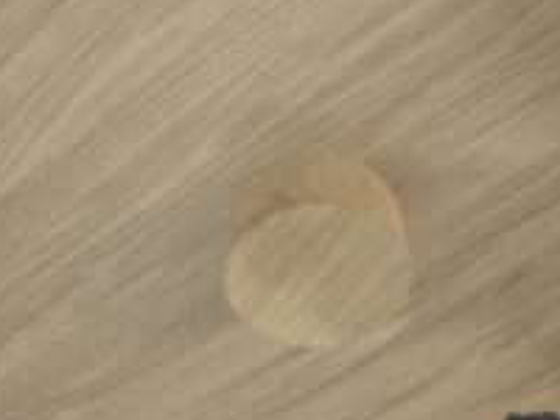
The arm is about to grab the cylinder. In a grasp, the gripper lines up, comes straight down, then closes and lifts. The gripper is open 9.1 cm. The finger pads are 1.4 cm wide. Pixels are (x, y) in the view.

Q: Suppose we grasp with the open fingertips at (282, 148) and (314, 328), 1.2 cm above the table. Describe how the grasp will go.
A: It's held firmly, and lifts cleanly.
